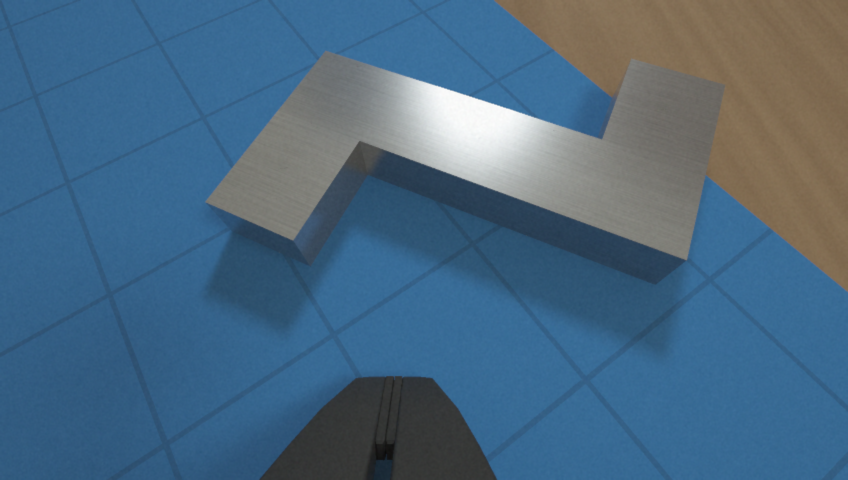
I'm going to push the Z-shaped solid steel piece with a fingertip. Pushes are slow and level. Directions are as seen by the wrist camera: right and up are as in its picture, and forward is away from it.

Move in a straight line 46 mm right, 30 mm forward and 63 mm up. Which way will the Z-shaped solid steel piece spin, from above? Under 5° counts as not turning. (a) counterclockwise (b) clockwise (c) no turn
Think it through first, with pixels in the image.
The push goes from (394, 383) to (550, 149).
In the image, it goes mostly up.
The center of mass is at (477, 158). Projected to the push's height, it's at (476, 162).
The push's line passes right of the center of mass.
Pushing up, right of the center of mass, turns it counterclockwise.
Answer: a

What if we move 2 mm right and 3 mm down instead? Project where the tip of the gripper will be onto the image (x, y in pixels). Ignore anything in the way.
(403, 396)
